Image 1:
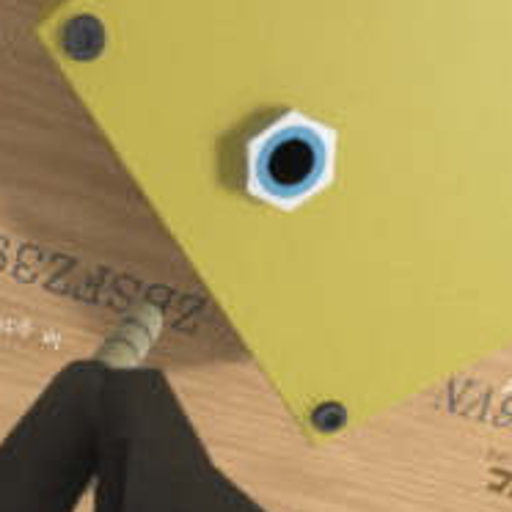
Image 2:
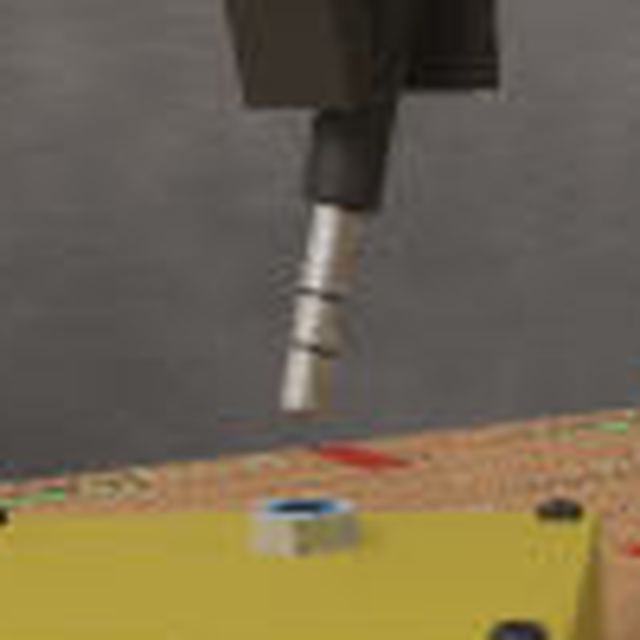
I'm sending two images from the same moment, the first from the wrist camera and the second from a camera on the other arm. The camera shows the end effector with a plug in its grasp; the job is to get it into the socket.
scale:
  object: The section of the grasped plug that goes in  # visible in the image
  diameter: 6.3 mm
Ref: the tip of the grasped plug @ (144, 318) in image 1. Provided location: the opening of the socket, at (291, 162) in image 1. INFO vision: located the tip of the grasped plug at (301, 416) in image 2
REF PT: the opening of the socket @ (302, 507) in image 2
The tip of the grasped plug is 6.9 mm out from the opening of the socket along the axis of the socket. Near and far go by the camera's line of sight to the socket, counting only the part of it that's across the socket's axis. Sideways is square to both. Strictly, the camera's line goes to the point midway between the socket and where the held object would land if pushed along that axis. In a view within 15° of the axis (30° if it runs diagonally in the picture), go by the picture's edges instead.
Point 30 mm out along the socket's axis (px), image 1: (345, 221)
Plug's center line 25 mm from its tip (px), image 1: (101, 382)
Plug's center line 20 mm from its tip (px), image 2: (326, 275)
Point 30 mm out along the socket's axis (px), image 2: (284, 270)
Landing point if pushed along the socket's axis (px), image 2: (304, 464)
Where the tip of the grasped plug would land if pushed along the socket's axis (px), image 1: (141, 302)

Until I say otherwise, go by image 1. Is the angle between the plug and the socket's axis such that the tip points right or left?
Right

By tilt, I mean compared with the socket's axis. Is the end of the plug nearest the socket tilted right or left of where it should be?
right

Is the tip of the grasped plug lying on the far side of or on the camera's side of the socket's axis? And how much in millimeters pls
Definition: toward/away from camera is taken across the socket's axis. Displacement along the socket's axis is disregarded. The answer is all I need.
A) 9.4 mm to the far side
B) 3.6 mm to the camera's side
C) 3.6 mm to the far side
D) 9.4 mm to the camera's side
A

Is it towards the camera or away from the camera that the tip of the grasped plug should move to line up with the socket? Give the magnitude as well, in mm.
9.4 mm towards

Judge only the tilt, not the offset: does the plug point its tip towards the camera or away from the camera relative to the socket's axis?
Away
